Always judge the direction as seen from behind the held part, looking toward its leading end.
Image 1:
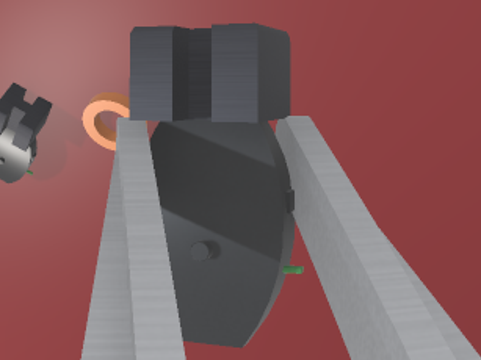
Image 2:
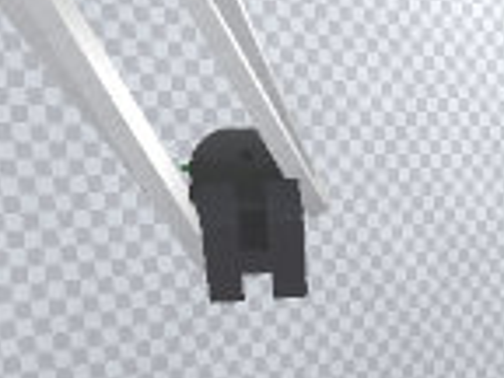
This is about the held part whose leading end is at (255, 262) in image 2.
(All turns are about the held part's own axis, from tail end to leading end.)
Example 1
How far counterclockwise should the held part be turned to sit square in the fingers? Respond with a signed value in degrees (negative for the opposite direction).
-28

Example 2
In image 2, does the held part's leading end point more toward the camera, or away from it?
Toward
